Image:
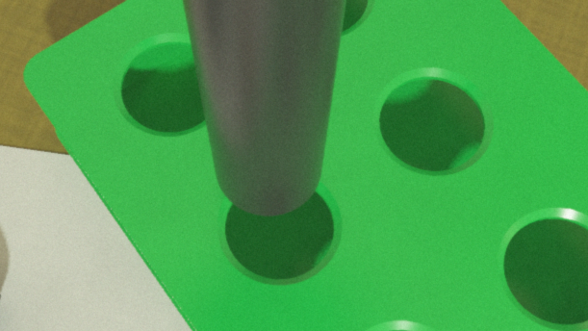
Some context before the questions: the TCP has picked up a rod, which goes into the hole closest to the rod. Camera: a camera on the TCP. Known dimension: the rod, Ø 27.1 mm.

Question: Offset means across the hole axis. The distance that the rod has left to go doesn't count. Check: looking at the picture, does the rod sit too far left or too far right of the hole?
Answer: Too far left
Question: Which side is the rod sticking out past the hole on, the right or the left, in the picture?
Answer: left
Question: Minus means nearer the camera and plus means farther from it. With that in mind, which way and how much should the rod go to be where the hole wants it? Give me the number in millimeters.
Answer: -11.4 mm
